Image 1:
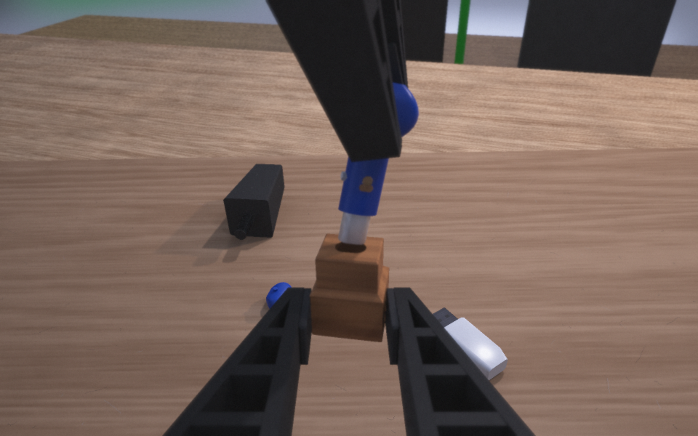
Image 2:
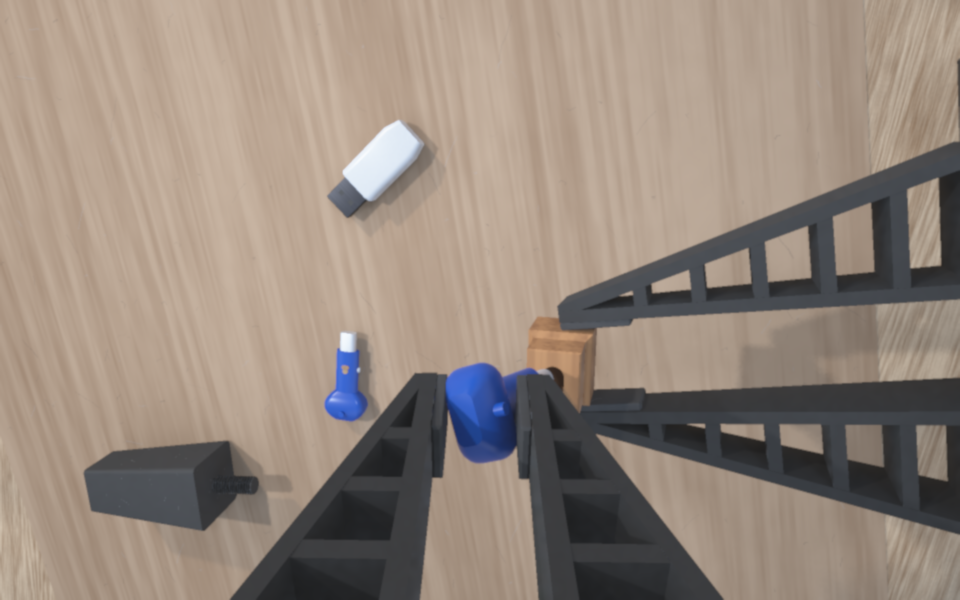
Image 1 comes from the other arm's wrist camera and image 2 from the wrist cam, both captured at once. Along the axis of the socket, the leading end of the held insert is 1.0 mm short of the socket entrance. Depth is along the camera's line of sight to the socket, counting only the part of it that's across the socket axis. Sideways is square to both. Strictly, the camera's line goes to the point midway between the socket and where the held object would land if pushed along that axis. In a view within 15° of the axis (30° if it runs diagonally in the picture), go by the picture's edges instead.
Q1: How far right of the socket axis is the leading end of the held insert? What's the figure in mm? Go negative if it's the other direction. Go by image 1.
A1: 0
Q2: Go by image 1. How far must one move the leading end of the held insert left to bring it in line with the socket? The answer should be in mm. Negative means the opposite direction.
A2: 0
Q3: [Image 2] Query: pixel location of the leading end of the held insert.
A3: [546, 383]
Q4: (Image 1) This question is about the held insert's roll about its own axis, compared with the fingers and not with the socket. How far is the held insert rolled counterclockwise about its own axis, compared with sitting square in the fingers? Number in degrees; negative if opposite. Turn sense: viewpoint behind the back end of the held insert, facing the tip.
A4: 17.9
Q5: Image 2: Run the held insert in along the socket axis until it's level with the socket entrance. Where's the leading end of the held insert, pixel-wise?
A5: [547, 382]
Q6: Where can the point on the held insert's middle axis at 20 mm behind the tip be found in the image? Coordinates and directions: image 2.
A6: [509, 400]
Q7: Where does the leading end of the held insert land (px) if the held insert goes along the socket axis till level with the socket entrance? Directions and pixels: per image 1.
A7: [351, 244]
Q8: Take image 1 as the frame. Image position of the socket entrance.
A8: [350, 247]
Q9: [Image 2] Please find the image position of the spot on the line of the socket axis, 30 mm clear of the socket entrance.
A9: [528, 440]
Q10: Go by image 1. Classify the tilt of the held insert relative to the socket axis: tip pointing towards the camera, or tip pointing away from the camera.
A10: Towards
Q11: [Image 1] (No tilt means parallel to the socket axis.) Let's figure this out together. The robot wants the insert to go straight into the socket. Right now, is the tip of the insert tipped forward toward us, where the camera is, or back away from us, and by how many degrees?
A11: Forward toward us, 10.9 degrees.
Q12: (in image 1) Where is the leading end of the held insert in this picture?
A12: [351, 241]
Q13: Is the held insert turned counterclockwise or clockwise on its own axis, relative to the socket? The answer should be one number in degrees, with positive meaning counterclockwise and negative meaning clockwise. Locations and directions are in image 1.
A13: 21.3
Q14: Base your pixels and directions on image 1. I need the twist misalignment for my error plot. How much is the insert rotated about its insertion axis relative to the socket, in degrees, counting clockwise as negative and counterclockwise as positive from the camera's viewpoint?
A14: 21.3°
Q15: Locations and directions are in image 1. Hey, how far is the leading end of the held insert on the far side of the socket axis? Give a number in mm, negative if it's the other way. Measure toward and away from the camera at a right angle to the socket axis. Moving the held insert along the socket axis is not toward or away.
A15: 1
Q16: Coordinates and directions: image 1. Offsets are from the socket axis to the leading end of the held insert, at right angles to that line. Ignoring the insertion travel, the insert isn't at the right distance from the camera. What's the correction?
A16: Bring it closer to the camera.
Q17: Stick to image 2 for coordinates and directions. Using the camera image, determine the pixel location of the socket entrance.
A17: [552, 382]
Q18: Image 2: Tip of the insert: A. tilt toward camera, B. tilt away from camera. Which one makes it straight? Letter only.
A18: A
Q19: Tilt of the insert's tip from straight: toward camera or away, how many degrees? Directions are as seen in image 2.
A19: Away, 4.8°
